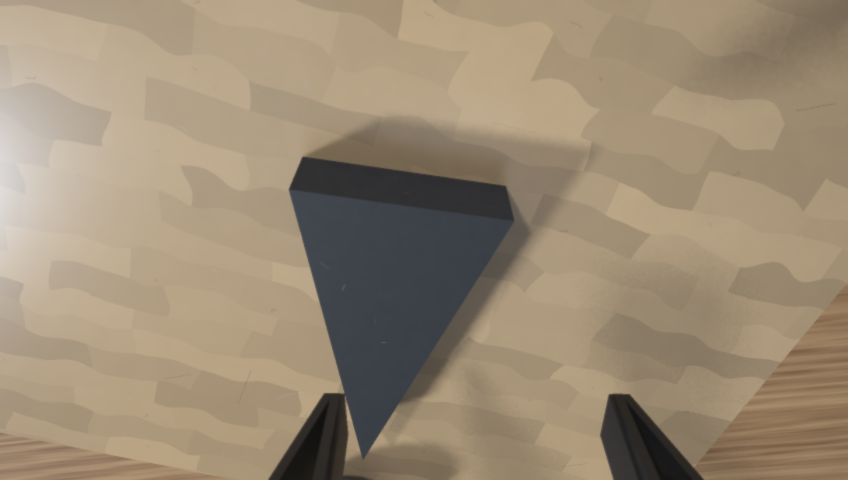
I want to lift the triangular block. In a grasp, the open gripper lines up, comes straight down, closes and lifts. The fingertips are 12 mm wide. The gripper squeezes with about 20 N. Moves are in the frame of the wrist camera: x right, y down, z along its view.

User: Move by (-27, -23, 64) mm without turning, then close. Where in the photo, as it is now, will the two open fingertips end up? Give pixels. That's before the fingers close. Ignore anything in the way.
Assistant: (285, 281) and (456, 281)

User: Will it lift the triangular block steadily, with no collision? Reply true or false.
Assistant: false
